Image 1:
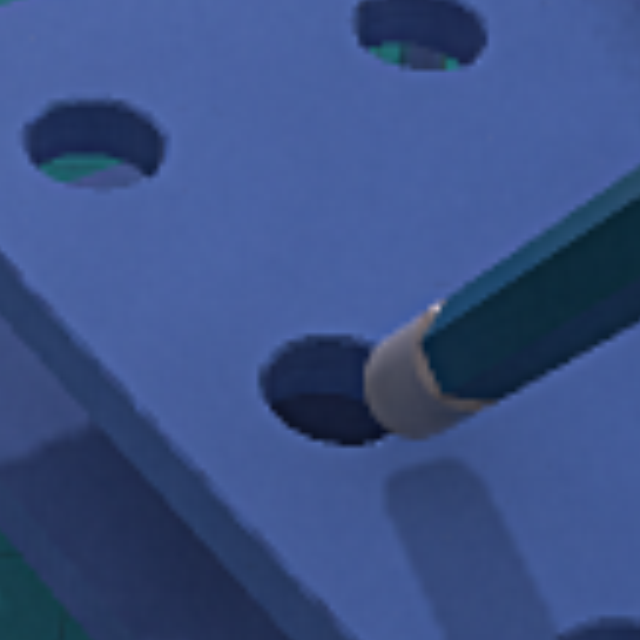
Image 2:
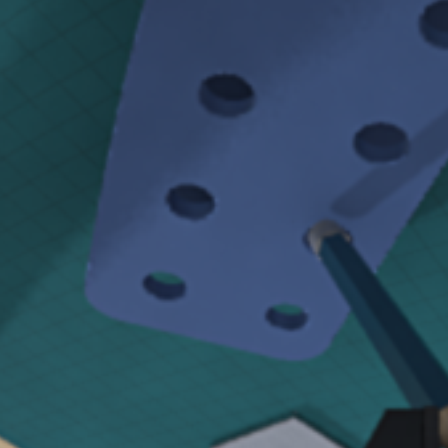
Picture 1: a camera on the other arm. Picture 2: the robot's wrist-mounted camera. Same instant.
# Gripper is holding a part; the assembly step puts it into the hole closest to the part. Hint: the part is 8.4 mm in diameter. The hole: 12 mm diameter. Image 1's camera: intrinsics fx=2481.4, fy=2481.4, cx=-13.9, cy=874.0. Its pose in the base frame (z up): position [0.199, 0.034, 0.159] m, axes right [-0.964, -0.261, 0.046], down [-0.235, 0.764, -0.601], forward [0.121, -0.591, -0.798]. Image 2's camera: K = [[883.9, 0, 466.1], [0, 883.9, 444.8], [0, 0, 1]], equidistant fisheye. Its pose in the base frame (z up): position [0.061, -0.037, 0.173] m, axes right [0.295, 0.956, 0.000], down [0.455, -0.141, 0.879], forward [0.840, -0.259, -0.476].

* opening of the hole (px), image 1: (340, 388)
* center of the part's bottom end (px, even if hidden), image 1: (409, 389)
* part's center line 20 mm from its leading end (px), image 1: (528, 315)
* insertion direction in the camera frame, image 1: [-0.05, 0.60, 0.80]
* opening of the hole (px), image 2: (328, 240)
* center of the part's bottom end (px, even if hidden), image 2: (325, 234)
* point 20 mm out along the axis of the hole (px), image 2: (320, 305)
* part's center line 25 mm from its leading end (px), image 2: (348, 269)
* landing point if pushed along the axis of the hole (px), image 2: (326, 225)
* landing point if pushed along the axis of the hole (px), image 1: (402, 418)
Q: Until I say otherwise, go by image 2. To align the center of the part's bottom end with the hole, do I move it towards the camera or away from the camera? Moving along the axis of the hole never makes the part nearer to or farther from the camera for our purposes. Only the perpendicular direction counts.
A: away
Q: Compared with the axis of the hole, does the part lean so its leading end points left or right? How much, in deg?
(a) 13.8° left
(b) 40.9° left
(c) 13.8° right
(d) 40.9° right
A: a
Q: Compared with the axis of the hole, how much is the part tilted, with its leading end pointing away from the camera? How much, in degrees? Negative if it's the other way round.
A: 32.1
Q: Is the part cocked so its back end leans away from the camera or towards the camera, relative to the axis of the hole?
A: towards
